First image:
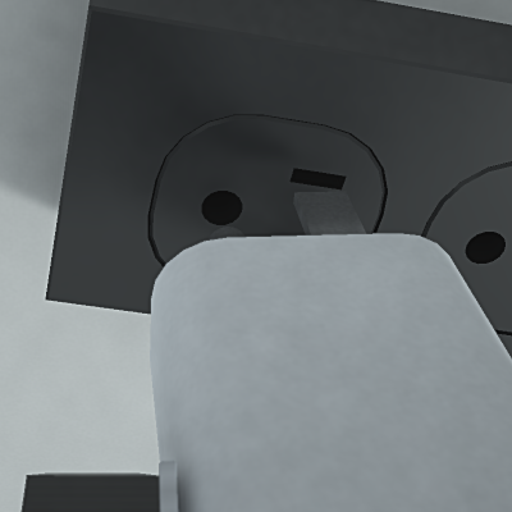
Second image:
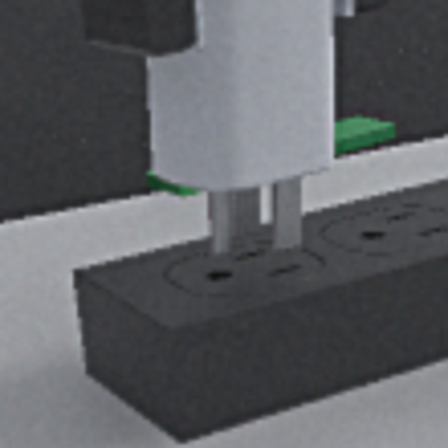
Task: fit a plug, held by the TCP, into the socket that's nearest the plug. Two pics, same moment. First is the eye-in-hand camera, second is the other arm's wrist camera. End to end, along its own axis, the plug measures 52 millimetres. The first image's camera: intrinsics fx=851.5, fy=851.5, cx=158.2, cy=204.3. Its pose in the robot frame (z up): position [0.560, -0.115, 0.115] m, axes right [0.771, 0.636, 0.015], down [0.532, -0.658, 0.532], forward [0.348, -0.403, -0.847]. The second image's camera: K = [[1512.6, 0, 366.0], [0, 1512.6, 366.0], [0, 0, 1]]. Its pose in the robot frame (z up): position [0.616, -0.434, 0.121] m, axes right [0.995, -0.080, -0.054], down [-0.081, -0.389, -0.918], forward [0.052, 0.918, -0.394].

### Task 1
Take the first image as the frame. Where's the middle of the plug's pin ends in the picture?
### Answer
(272, 238)
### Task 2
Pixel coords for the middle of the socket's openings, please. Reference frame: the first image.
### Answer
(266, 214)
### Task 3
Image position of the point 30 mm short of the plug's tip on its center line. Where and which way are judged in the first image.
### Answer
(330, 419)
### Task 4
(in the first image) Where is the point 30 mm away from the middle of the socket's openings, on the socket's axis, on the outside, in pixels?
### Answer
(302, 377)
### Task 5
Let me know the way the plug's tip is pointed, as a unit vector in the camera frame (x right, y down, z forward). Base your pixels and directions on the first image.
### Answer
[-0.08, -0.55, 0.83]
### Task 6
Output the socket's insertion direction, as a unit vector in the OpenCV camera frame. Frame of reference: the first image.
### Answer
[-0.01, -0.53, 0.85]
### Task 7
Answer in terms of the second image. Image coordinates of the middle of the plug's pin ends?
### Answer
(246, 247)
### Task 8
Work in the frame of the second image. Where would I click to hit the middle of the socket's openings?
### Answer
(244, 268)
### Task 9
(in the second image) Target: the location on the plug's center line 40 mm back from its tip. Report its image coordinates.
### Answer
(240, 40)
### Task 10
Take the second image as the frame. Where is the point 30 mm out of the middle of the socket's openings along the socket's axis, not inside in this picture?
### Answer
(231, 118)
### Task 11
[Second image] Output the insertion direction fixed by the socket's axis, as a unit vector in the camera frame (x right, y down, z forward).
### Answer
[0.05, 0.92, 0.39]
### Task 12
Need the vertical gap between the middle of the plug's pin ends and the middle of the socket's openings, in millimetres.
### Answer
4 mm
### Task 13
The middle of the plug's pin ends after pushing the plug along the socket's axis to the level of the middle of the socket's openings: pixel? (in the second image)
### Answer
(248, 268)
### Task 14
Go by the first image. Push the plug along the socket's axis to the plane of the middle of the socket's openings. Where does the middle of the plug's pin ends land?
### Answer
(267, 219)
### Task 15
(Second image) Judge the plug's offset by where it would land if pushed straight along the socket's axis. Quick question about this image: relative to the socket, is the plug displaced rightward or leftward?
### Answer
It's displaced rightward.
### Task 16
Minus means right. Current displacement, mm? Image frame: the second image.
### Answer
-1 mm
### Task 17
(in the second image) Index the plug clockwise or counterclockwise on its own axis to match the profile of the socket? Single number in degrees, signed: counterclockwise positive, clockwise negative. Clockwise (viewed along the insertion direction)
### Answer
-9.3
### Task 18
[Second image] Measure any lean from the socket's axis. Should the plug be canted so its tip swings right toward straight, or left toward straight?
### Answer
Right
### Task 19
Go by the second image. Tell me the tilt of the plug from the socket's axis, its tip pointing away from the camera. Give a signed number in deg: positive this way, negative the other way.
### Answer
-1.3
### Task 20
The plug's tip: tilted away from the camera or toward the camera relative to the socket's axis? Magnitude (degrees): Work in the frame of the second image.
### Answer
Toward, 1.3 degrees
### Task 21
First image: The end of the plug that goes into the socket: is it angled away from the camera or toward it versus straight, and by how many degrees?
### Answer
Toward the camera, 1.9°
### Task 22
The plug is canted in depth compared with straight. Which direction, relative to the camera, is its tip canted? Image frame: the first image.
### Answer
Toward the camera
